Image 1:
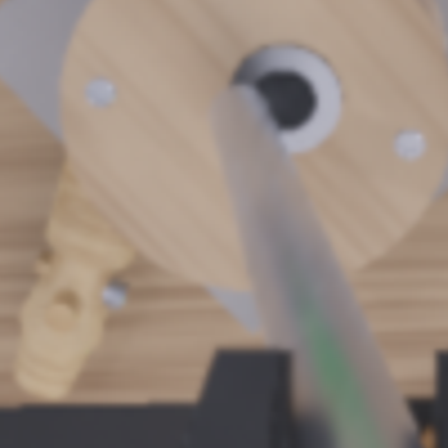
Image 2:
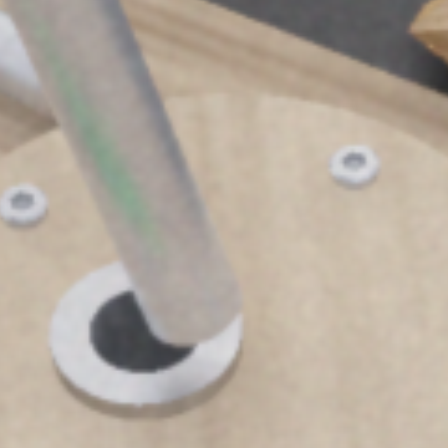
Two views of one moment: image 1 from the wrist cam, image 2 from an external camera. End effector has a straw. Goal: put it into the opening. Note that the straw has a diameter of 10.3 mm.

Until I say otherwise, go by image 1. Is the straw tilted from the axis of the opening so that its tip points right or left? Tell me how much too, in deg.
left, 8°
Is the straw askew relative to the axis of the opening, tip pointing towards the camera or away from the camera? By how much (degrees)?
away, 9°
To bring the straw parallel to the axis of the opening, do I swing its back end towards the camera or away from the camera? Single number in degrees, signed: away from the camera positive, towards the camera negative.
9
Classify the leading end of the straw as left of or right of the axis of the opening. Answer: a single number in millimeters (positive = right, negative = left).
-7.1
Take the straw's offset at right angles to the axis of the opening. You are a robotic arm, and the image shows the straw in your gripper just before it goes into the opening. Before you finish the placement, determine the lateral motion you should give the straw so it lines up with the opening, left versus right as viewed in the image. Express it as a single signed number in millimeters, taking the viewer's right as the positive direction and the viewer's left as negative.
+7.1 mm
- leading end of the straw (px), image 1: (238, 114)
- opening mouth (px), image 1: (284, 100)
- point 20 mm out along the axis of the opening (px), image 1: (275, 140)
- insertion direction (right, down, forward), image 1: [0.05, -0.51, 0.86]
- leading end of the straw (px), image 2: (195, 306)
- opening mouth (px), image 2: (145, 329)
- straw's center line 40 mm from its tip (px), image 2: (81, 46)
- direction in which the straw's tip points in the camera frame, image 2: [0.28, 0.62, 0.73]
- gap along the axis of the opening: 8.6 mm
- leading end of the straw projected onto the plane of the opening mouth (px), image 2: (200, 359)
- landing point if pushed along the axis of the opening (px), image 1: (243, 98)
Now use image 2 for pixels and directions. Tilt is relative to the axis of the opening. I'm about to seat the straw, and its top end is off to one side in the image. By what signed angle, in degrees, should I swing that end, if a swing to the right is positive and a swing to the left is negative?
12°
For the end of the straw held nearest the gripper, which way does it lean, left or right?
left
